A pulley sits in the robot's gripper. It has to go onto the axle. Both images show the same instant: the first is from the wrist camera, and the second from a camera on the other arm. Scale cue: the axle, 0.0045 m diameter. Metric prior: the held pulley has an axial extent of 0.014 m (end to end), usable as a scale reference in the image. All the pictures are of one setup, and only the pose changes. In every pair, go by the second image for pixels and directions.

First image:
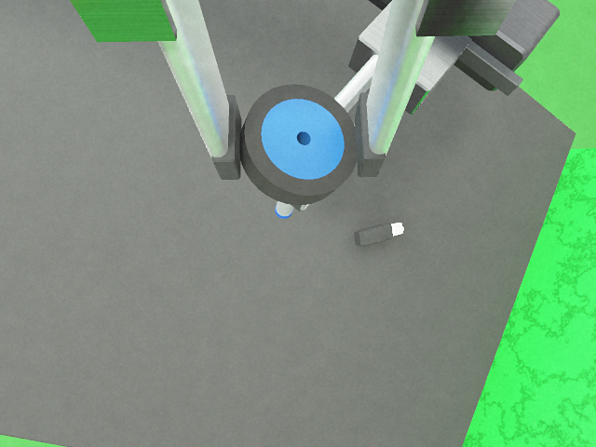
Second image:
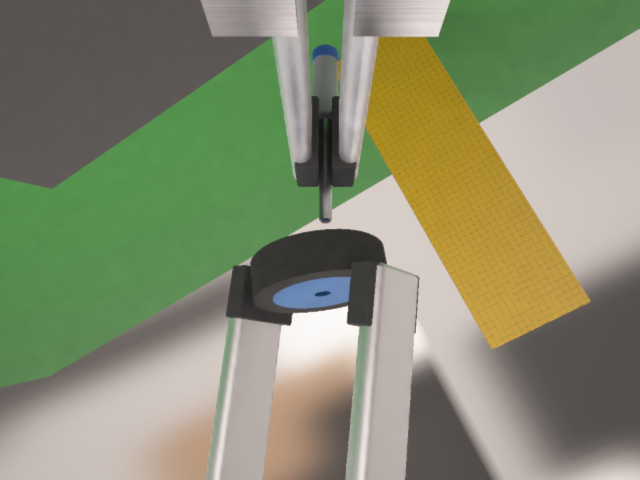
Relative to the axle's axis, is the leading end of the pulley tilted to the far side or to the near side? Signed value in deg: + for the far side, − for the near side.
6
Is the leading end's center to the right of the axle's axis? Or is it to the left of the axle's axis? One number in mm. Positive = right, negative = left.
-2.8
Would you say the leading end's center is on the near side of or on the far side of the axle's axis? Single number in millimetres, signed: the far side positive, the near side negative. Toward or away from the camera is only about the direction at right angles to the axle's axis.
1.6
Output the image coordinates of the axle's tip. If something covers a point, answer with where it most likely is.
(325, 222)
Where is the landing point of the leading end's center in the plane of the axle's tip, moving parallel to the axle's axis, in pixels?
(317, 223)
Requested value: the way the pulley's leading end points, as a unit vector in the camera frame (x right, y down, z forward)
[-0.14, -0.91, 0.39]

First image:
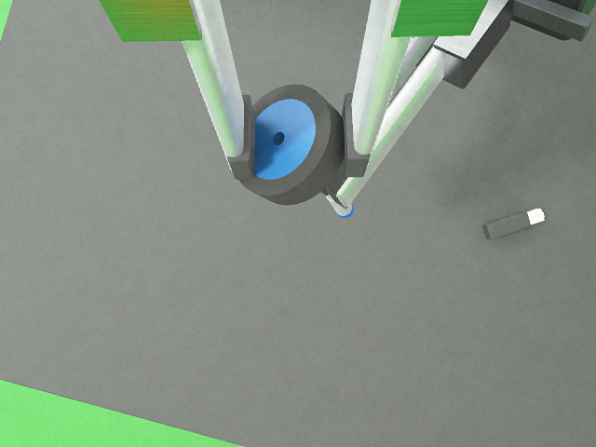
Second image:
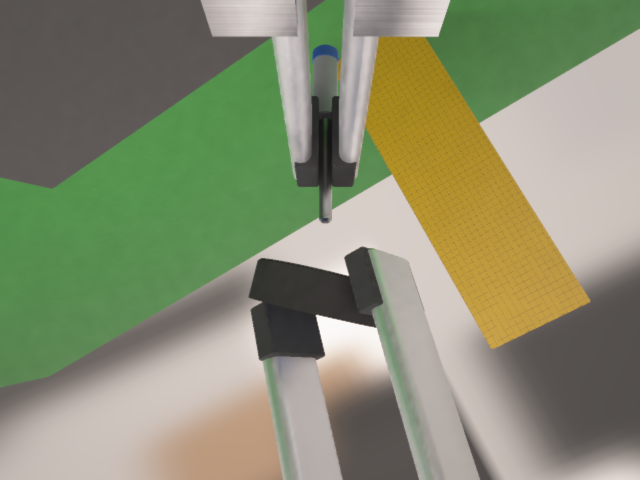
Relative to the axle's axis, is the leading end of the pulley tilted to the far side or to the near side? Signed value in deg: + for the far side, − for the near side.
-10
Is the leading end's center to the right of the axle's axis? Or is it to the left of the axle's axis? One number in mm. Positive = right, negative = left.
-0.6
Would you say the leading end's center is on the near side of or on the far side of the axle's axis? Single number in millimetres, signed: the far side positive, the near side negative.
3.6
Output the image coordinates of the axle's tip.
(325, 222)
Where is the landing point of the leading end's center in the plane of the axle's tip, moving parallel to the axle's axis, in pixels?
(323, 225)
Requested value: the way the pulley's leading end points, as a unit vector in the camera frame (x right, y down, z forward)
[0.23, -0.97, 0.13]

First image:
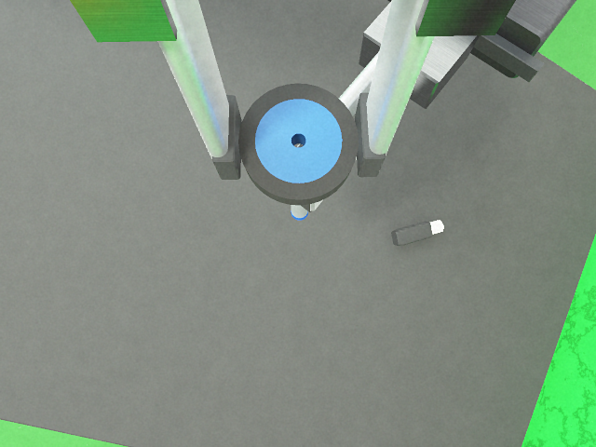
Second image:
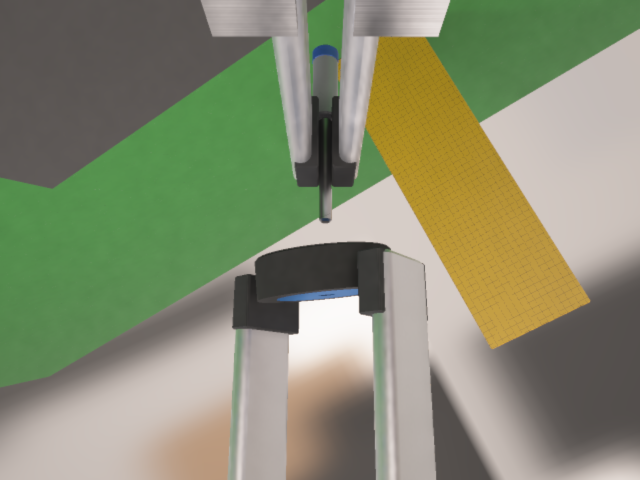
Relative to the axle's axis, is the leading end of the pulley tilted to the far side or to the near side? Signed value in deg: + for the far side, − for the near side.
-6
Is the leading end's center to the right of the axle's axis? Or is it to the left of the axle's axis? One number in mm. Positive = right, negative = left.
-0.9
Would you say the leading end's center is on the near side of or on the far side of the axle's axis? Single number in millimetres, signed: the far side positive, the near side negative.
-1.3
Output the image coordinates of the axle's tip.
(325, 222)
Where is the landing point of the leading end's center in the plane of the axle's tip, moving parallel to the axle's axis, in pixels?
(322, 220)
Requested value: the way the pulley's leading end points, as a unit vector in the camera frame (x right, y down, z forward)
[-0.10, -0.98, 0.19]

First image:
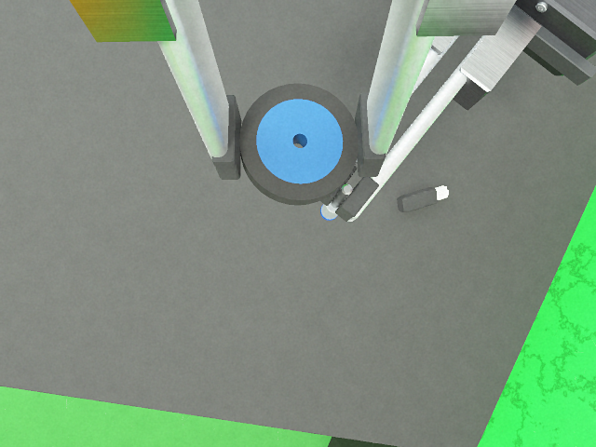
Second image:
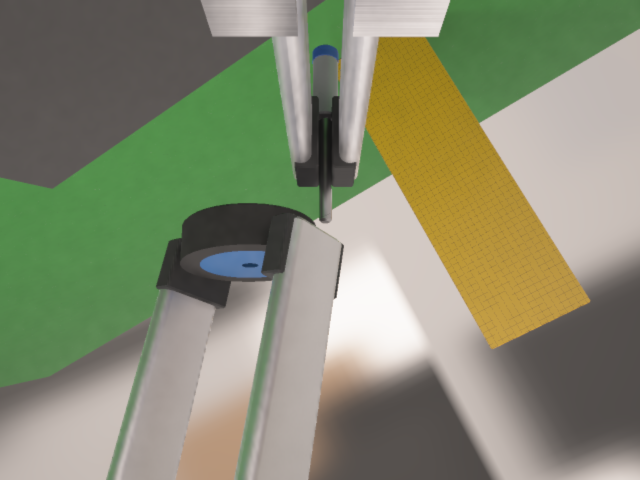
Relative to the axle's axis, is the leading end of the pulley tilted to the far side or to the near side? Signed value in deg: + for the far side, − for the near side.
2
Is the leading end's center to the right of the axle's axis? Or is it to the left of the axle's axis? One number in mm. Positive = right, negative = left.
-25.6
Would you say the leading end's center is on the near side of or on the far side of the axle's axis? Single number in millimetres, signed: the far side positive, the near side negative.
2.9
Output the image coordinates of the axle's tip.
(325, 222)
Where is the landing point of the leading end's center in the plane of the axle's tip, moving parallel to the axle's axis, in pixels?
(250, 223)
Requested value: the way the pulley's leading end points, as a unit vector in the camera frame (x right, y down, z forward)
[-0.04, -0.94, 0.33]
